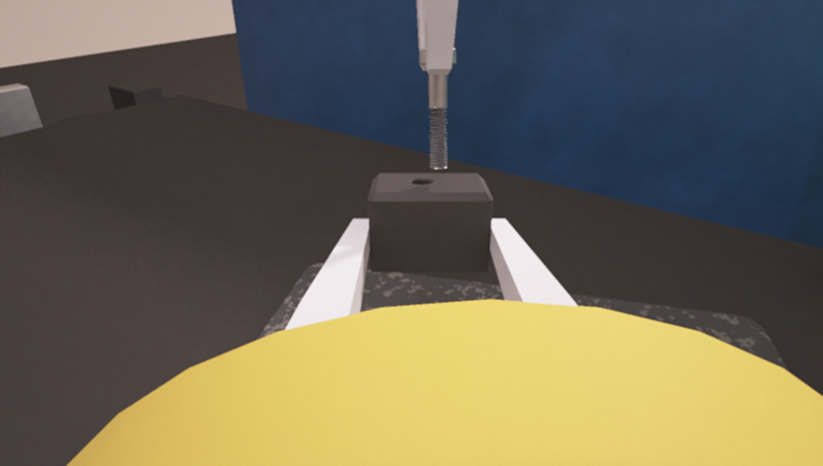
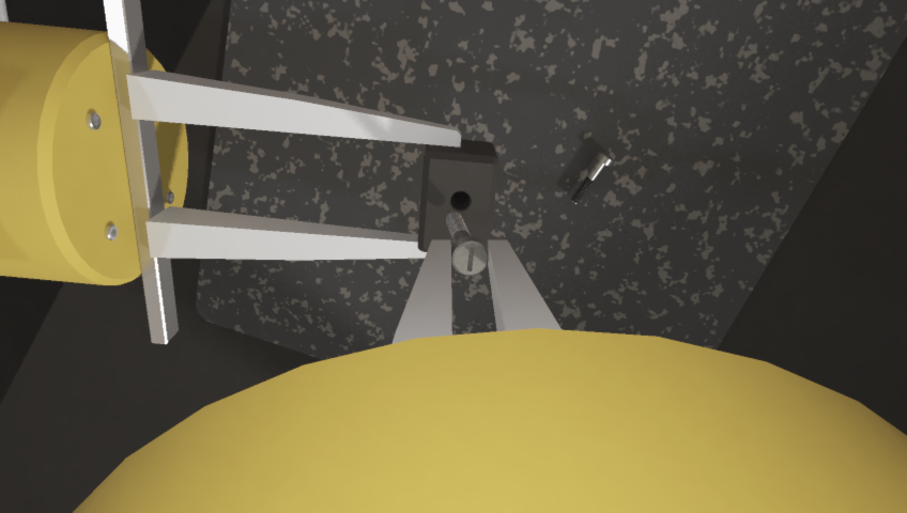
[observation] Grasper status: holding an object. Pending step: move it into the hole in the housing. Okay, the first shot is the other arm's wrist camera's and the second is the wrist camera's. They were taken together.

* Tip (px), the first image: [438, 168]
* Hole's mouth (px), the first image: [421, 181]
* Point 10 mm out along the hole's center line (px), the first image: [421, 145]
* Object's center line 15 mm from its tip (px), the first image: [438, 112]
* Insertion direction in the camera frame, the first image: [0.00, 0.93, 0.37]
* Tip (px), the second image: [453, 219]
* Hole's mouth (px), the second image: [460, 201]
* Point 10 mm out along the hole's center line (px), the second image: [461, 211]
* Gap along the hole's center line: 4.2 mm
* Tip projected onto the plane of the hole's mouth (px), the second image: [453, 214]
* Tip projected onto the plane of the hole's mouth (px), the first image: [438, 183]
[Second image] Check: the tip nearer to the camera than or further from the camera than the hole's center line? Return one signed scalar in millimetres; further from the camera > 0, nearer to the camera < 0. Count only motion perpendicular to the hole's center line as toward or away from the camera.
+4.3
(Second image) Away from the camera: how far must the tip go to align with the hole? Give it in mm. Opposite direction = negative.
-4.3
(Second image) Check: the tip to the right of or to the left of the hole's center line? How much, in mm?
2.3 mm left
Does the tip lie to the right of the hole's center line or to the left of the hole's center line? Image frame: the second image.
Left
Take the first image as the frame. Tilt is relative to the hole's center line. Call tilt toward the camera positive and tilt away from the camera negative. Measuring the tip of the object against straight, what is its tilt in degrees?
+7.3°
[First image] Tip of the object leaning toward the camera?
Yes
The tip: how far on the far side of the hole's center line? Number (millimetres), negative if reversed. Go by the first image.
-1.5
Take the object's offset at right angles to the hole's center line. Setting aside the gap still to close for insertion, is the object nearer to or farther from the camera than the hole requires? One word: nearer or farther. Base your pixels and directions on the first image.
nearer
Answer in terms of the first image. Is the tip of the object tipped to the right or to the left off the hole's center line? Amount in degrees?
1.4° right
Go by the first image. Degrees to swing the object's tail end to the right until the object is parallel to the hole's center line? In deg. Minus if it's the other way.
+1.4
